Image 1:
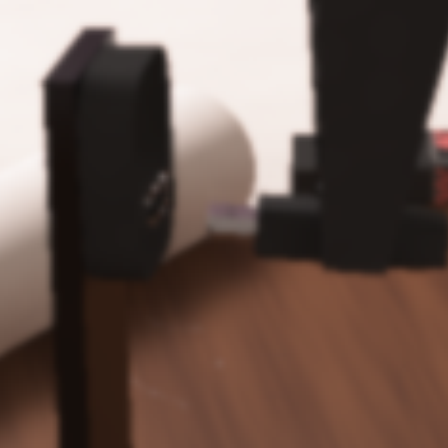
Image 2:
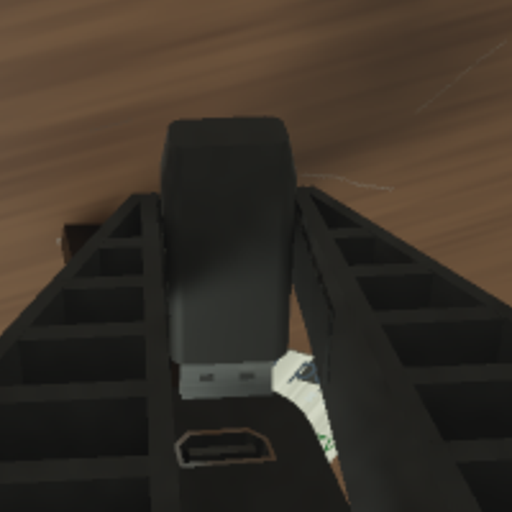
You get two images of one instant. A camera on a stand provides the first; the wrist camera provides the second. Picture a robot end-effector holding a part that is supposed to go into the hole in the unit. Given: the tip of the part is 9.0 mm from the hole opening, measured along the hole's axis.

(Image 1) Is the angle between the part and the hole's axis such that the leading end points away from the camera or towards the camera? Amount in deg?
towards, 13°

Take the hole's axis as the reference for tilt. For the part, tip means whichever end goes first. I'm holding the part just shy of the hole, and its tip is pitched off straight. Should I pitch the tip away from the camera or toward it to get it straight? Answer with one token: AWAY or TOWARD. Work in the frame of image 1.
AWAY

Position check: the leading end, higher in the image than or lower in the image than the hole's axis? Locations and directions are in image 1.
lower

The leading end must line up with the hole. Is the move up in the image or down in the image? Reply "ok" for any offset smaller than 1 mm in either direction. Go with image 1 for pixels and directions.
up

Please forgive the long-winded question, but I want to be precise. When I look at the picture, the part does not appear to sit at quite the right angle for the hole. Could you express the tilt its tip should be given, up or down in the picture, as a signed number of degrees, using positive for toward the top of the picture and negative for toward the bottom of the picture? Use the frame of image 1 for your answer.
-3°

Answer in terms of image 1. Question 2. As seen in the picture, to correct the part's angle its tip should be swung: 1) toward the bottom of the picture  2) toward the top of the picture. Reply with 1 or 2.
1

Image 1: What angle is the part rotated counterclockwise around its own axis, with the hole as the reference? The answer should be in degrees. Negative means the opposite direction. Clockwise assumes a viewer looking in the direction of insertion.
-11

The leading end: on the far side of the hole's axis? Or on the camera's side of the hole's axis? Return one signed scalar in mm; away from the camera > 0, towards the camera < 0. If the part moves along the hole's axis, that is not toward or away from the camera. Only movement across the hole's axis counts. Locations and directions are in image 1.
2

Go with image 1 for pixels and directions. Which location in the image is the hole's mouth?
(158, 200)

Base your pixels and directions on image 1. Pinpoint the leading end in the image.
(207, 220)

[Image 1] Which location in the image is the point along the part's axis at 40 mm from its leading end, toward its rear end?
(423, 238)

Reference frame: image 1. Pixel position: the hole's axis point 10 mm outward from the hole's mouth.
(211, 201)

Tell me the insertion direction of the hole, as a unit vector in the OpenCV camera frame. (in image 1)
[-0.99, -0.02, 0.10]

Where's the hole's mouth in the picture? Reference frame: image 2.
(223, 446)

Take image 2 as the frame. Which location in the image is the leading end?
(225, 388)

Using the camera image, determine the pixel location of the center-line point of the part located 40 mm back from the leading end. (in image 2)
(227, 162)

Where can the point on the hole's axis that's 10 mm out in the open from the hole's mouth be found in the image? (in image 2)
(237, 403)

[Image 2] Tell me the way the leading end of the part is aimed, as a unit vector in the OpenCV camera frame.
[0.03, 0.89, 0.45]

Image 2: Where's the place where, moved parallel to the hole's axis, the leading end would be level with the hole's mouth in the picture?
(213, 426)

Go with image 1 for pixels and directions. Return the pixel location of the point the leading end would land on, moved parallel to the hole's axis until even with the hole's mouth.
(159, 219)
